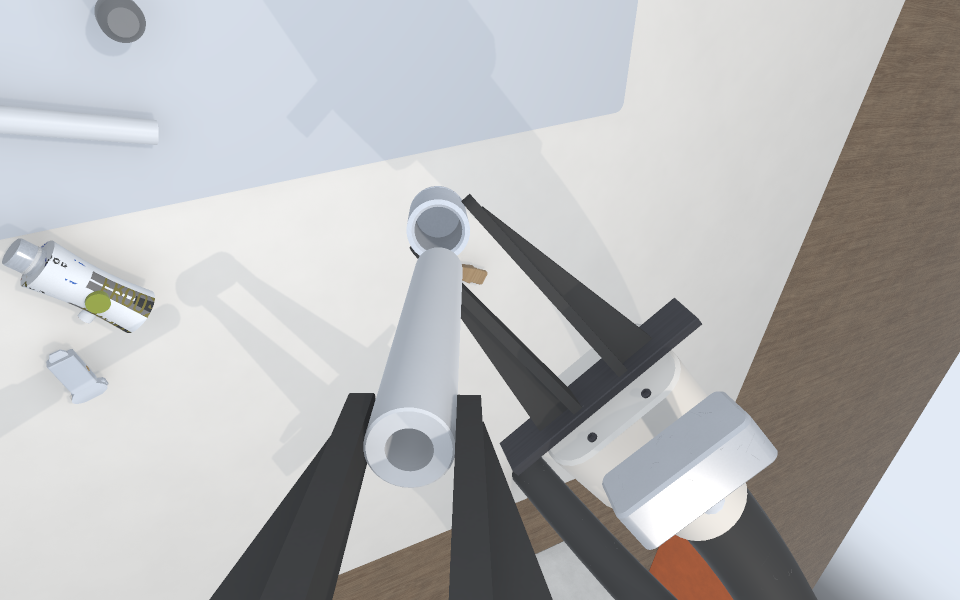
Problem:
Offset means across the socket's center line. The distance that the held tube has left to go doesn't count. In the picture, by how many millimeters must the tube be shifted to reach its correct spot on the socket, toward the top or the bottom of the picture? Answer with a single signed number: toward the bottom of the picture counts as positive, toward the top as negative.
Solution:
-8.4 mm
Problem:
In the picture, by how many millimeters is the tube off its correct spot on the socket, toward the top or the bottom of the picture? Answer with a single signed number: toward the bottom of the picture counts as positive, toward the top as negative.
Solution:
+8.4 mm
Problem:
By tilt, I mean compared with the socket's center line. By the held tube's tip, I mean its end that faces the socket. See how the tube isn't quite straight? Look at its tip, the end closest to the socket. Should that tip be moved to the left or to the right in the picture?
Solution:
Left
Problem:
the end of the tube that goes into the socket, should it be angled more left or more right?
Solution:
left
